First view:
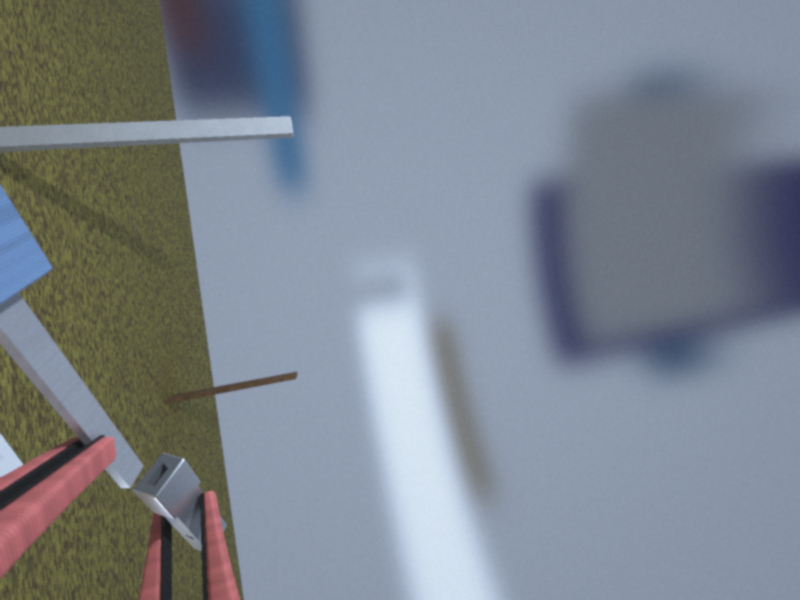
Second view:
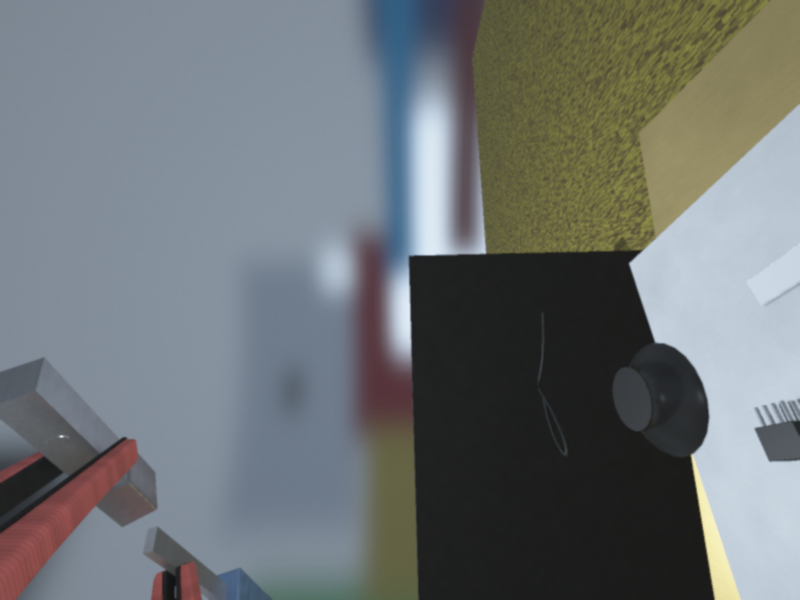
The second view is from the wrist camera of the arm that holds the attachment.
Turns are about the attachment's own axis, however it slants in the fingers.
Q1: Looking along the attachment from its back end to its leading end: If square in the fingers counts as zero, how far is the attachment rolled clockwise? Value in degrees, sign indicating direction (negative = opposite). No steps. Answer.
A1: -31
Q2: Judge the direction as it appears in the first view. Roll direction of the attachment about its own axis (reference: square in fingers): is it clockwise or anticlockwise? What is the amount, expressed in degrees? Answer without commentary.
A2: Clockwise, 31°
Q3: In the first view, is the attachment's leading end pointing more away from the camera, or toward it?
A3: Toward
